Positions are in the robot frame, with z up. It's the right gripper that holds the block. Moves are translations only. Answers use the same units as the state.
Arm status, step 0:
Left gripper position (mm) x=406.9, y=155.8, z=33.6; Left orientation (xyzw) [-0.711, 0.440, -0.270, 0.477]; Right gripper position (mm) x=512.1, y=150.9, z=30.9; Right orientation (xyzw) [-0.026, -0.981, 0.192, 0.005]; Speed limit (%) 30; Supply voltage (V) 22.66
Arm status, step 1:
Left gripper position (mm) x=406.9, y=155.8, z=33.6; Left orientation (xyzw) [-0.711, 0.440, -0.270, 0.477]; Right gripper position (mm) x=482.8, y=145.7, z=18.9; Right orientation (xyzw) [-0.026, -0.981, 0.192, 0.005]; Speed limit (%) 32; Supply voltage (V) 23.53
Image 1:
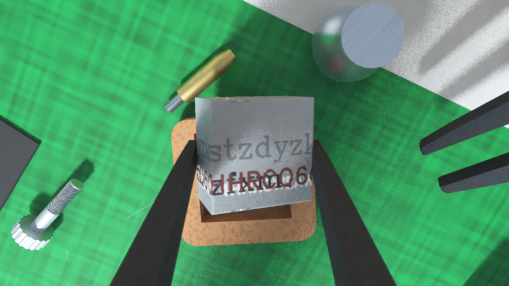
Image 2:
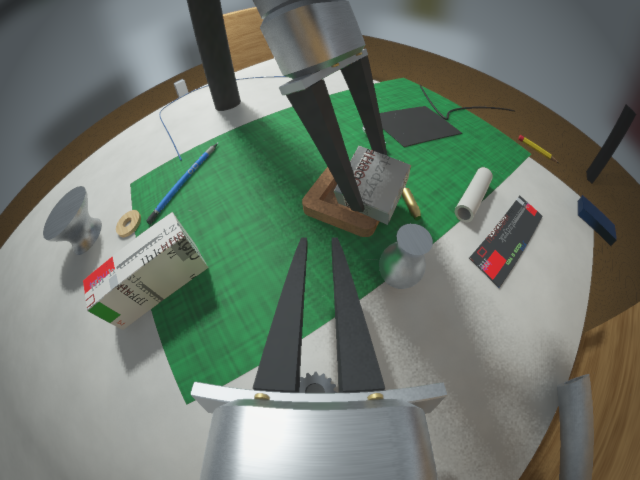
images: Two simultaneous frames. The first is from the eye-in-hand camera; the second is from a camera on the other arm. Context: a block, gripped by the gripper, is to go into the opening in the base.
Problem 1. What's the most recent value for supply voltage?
23.53 V
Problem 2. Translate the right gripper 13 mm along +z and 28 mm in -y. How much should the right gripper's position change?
x=0.0, y=-28.0, z=13.0
